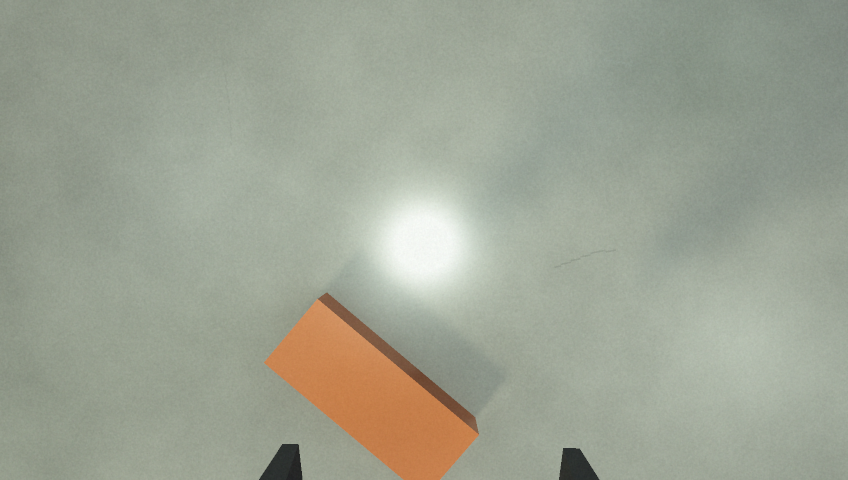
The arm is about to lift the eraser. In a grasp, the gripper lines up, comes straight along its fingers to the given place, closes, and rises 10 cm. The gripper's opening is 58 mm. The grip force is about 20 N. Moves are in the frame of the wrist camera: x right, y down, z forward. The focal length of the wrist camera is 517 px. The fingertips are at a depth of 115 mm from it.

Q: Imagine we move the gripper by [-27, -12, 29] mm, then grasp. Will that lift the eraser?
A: No

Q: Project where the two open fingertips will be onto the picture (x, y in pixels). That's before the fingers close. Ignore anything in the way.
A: [229, 375] and [436, 378]
